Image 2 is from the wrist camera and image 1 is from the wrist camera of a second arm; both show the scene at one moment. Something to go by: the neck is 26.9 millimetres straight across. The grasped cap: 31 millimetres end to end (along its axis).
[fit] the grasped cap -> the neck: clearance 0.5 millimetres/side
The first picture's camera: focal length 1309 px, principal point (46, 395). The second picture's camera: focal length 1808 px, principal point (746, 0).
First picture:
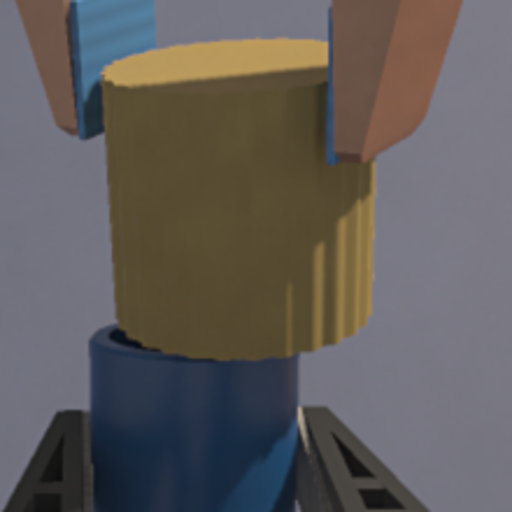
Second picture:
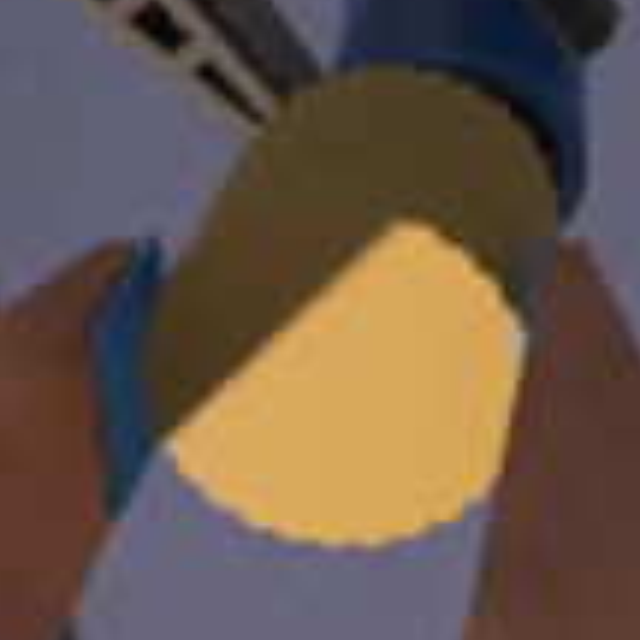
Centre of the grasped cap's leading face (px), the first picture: (241, 310)
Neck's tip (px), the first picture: (193, 334)
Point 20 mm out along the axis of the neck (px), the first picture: (194, 177)
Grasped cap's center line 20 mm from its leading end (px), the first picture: (239, 155)
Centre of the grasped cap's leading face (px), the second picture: (396, 216)
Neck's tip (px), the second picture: (451, 172)
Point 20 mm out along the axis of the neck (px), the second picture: (439, 298)
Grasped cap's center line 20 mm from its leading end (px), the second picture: (360, 315)
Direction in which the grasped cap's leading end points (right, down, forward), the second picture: [-0.02, -0.32, 0.95]
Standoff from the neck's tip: 3.2 mm
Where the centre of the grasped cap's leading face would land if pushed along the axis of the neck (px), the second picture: (399, 197)
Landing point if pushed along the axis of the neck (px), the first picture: (241, 335)

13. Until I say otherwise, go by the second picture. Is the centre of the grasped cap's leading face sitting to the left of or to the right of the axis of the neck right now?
Left

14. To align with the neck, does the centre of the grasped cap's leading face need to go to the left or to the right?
Right

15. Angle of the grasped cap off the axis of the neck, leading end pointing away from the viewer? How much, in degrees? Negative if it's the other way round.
9

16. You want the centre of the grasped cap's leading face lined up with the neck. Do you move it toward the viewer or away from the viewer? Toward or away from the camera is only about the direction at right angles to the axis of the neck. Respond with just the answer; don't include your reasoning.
Toward
